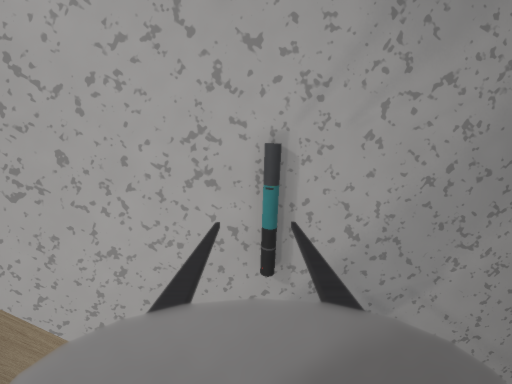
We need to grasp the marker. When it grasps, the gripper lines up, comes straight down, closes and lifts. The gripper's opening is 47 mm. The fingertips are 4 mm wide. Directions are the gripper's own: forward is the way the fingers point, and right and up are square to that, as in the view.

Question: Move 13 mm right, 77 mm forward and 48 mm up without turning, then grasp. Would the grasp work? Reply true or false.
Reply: true

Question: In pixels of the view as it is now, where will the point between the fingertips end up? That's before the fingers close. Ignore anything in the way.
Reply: (268, 145)

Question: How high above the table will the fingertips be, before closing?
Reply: 7 mm
